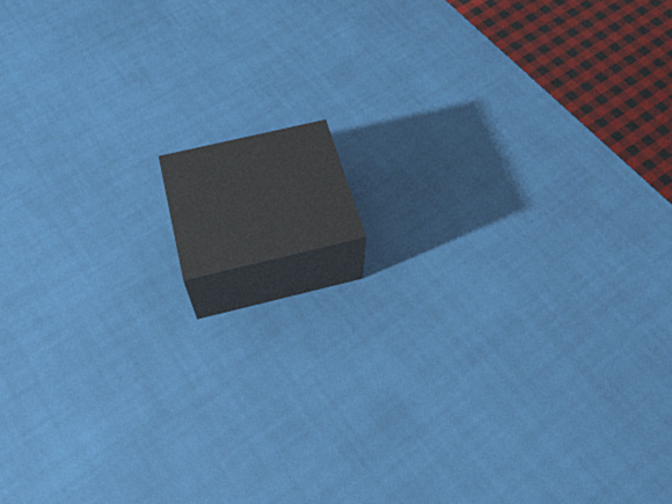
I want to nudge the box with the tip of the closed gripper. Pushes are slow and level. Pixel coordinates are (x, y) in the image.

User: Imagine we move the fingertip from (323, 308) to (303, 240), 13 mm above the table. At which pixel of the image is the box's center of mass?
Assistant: (262, 218)

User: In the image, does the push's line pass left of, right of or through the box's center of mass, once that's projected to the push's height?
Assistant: Right of it

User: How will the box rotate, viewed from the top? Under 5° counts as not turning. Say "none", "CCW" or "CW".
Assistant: CCW
